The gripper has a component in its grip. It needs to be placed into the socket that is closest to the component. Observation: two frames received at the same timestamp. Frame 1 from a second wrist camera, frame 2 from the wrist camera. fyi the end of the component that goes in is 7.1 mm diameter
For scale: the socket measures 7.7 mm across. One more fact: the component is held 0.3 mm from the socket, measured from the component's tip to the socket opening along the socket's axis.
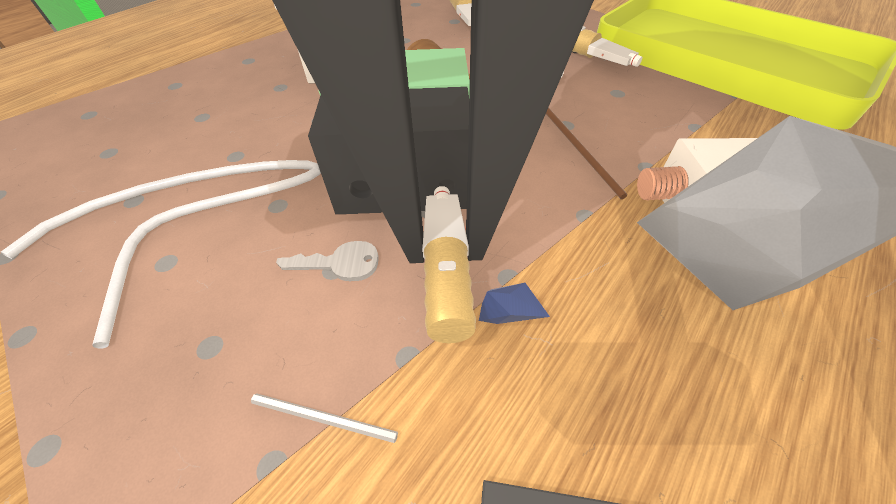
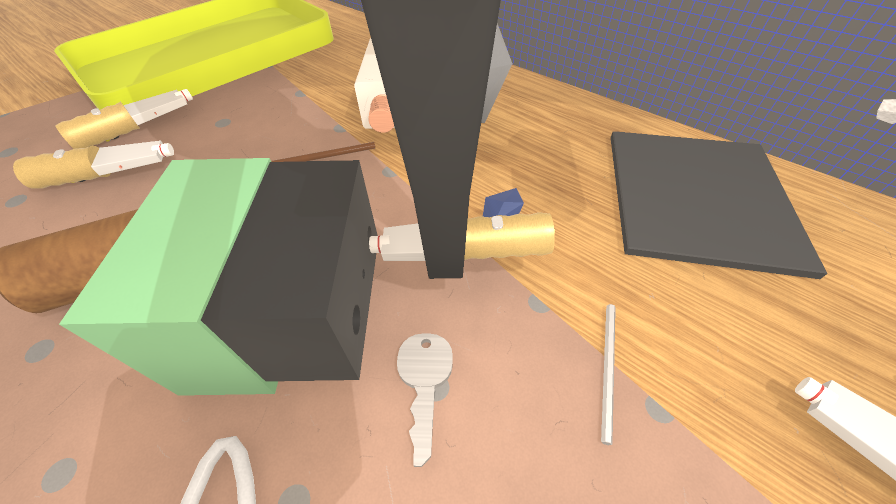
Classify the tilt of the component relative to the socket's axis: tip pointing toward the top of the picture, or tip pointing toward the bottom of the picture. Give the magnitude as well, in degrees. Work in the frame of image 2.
down, 2.5°

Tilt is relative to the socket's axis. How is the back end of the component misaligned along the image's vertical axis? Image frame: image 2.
Tilted up

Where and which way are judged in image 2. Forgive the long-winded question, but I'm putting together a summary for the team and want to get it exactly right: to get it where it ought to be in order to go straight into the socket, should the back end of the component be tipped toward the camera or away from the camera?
Away

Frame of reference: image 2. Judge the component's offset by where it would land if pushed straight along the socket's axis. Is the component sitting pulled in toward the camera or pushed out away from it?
Pushed out away from the camera, 0.9 mm.

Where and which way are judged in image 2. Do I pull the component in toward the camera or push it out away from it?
Pull it in toward the camera, 0.9 mm.

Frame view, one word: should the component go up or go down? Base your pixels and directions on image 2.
up

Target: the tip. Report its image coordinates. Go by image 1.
(441, 192)

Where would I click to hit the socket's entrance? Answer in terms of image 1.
(446, 185)

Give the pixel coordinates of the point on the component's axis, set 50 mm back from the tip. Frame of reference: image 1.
(447, 277)

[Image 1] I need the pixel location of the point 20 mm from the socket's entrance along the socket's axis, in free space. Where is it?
(448, 217)

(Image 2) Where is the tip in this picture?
(371, 244)

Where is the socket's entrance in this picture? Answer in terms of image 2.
(369, 235)

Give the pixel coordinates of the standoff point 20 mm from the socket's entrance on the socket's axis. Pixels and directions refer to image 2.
(418, 234)

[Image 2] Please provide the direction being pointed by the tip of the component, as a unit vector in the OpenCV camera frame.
[-1.00, 0.06, 0.04]

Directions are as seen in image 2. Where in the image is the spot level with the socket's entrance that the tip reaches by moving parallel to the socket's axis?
(370, 244)

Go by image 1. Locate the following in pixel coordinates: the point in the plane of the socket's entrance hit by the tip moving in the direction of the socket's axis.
(441, 191)
